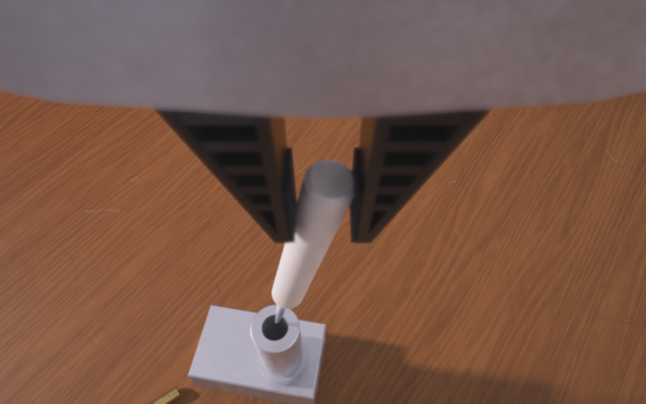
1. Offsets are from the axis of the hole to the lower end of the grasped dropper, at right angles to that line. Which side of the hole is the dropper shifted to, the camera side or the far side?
The far side, 1.8 mm.
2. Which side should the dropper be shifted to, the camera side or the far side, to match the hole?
The camera side, 1.8 mm.
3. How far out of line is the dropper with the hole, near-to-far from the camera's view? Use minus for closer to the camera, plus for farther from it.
+1.8 mm
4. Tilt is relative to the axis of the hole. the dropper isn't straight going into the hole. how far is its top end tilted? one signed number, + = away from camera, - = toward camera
-8°
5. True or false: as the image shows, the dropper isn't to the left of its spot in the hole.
True
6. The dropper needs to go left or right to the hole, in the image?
Left
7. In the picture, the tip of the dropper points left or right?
left
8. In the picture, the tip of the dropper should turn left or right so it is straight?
right
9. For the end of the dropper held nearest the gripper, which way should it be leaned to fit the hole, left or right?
left
